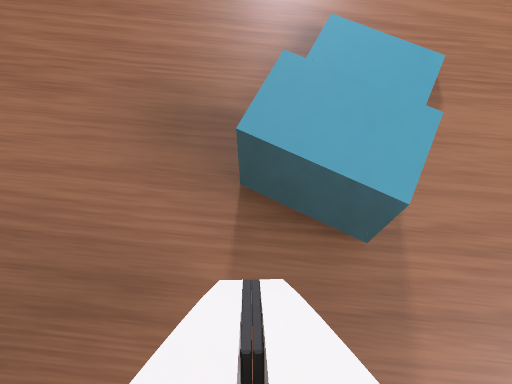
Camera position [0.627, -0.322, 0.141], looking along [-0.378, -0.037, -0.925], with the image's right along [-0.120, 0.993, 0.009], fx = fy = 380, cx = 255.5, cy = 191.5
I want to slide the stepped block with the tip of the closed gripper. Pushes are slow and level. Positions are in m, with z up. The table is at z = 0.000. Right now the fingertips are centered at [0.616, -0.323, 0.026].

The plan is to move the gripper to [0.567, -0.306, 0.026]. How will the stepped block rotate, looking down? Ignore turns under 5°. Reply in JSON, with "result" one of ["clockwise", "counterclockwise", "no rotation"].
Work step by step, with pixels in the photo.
The push goes from [251, 306] to [320, 163].
In the photo, it goes mostly up.
The center of mass is at [338, 132]. Projected to the push's height, it's at [344, 118].
The push's line passes through the center of mass.
Pushing up, through the center of mass, slides it with almost no turn.
Answer: {"result": "no rotation"}
